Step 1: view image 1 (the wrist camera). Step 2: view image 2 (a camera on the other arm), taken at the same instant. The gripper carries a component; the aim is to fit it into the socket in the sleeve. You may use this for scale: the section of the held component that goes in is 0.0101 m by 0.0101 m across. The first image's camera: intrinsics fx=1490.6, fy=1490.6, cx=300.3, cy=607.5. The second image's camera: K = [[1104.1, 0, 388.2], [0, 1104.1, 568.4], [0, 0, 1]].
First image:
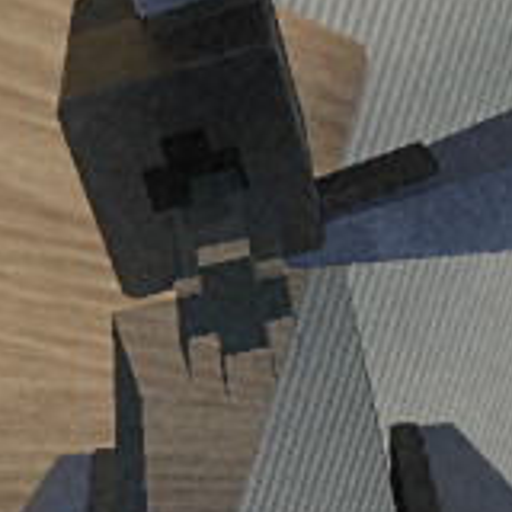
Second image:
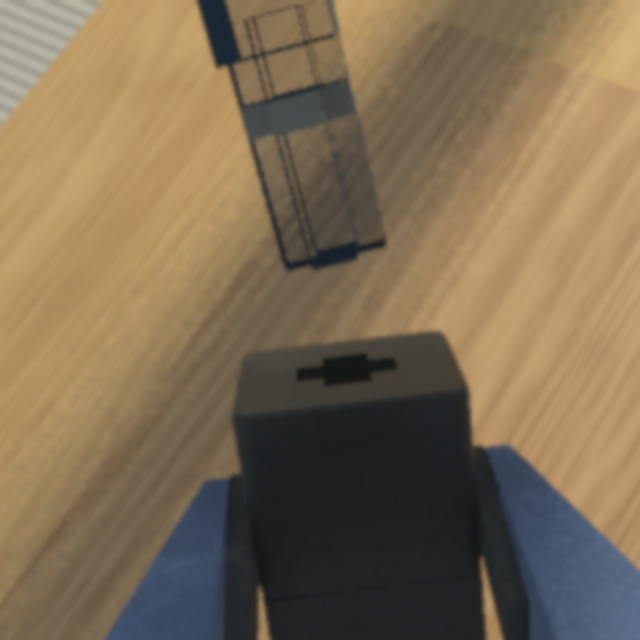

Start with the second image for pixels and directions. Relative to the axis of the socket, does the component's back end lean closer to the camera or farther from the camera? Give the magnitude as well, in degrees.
0.0 degrees
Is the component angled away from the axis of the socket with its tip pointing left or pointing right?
right
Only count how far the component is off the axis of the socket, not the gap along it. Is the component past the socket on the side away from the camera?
No
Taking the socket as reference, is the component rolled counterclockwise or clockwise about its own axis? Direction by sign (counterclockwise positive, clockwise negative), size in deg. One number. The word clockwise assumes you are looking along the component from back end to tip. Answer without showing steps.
-3.2
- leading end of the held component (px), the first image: [225, 217]
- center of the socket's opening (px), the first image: [195, 179]
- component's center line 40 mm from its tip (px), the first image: [259, 493]
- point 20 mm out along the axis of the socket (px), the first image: [198, 265]
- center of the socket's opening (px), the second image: [346, 369]
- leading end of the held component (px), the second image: [337, 254]
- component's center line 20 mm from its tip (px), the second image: [279, 31]
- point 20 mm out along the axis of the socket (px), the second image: [322, 167]
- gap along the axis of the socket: 12.2 mm
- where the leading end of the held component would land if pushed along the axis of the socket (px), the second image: [351, 376]
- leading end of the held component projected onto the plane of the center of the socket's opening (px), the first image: [221, 167]
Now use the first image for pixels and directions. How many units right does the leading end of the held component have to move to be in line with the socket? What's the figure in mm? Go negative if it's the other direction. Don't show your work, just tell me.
-2.8
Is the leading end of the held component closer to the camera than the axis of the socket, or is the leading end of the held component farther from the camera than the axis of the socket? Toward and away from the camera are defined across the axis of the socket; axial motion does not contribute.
closer
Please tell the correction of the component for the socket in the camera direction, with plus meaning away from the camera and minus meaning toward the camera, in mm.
+1.1 mm
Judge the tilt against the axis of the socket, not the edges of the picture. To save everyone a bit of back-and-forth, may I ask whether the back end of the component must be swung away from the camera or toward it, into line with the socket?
Toward
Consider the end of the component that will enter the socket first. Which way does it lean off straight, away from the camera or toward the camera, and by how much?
Toward the camera, 7.7°
